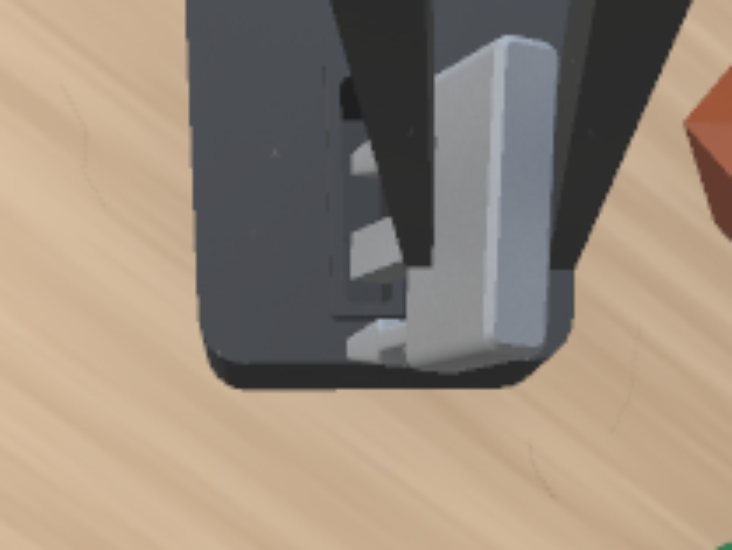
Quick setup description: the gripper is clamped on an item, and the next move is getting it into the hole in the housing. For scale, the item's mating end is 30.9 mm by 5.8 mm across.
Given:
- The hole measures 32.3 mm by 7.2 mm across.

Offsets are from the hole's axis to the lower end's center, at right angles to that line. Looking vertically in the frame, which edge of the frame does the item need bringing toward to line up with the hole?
The top edge
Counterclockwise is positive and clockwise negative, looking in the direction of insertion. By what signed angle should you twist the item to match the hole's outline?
+2.7°
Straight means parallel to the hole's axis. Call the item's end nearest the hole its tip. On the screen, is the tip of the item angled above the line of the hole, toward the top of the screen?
Yes
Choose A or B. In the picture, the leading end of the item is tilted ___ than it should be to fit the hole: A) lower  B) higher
B
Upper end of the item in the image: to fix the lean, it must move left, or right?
left
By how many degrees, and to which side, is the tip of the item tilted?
21.4° to the left
